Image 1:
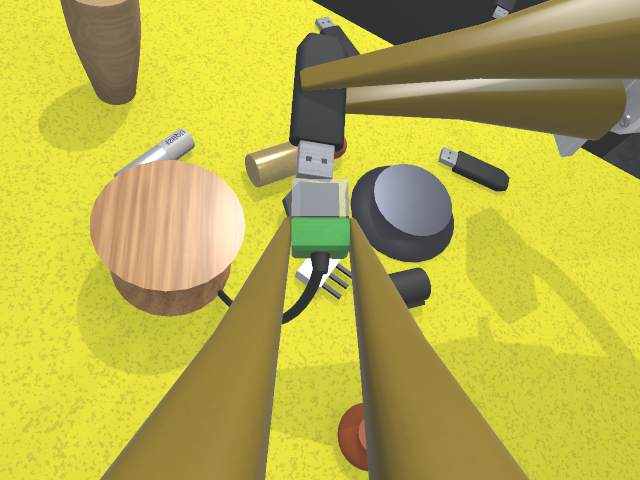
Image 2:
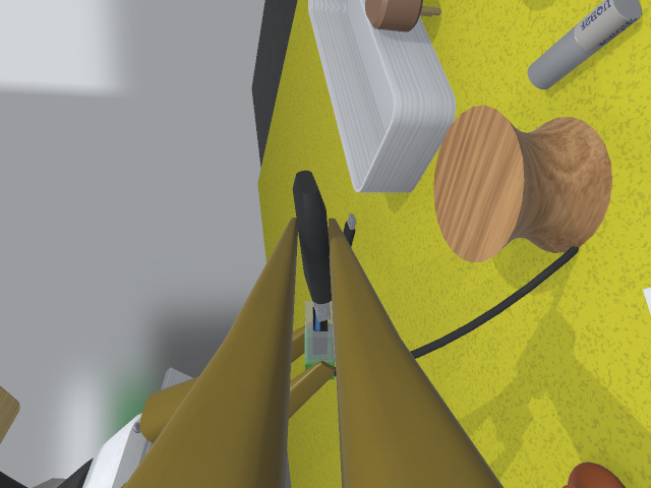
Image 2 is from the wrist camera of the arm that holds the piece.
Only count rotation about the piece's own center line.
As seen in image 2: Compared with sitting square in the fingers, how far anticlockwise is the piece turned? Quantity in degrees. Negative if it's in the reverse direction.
12.6

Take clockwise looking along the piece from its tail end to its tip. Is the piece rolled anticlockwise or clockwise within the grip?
Anticlockwise
